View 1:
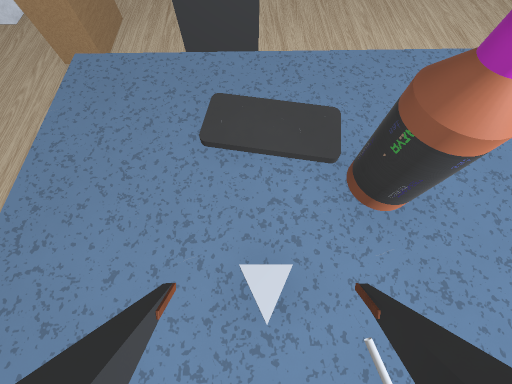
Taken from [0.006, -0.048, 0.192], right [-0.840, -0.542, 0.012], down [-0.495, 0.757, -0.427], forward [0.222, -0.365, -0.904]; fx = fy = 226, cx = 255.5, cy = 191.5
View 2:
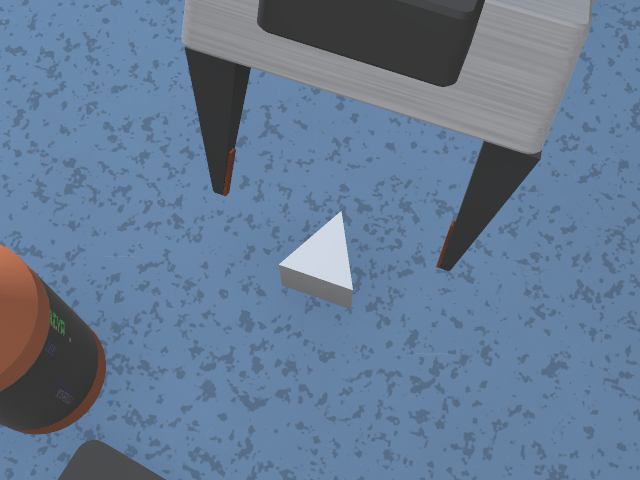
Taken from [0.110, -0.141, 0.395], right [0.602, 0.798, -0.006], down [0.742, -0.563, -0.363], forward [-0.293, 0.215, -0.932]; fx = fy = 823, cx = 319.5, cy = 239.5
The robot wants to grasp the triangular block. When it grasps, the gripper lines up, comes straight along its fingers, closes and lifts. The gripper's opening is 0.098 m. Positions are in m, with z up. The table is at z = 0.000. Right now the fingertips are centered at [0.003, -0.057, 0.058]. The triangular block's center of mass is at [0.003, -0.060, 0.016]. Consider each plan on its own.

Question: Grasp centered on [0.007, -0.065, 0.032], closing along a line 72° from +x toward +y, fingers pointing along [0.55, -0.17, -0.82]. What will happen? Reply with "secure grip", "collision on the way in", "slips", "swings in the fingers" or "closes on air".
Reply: slips

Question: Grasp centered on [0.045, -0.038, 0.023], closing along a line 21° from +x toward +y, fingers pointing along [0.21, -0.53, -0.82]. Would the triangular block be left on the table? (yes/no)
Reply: yes
